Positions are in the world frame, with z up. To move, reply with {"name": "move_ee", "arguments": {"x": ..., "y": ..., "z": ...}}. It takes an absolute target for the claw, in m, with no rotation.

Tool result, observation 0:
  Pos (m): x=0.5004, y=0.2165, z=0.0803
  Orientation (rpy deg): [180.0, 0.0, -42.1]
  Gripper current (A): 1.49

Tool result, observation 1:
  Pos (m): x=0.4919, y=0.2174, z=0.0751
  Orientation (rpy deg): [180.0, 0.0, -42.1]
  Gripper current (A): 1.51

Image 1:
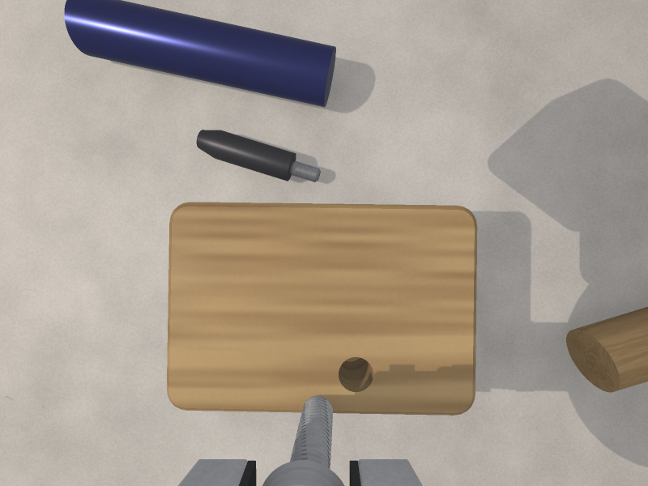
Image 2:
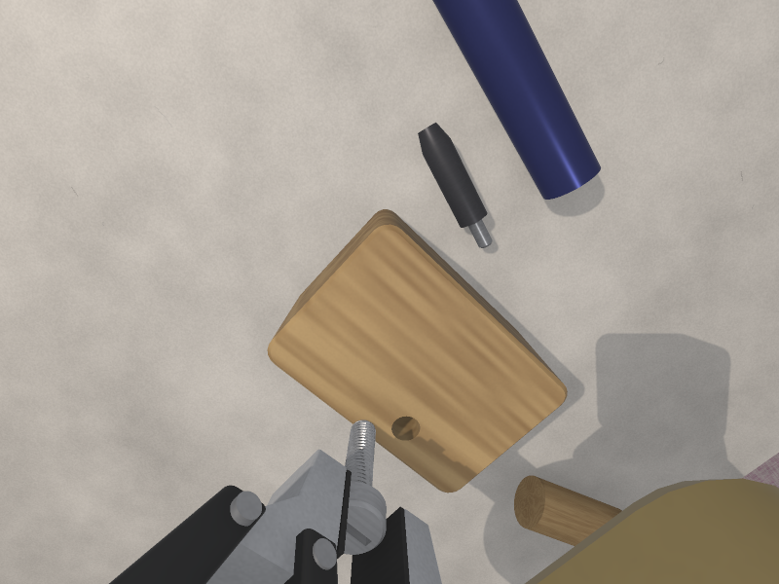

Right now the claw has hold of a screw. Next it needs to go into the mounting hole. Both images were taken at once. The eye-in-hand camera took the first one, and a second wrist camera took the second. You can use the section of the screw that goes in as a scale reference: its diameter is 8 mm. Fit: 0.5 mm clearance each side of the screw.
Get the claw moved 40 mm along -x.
{"name": "move_ee", "arguments": {"x": 0.4519, "y": 0.2174, "z": 0.0751}}
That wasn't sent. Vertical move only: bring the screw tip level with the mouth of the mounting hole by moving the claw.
{"name": "move_ee", "arguments": {"x": 0.4919, "y": 0.2174, "z": 0.0748}}
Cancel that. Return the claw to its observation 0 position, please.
{"name": "move_ee", "arguments": {"x": 0.5004, "y": 0.2165, "z": 0.0803}}
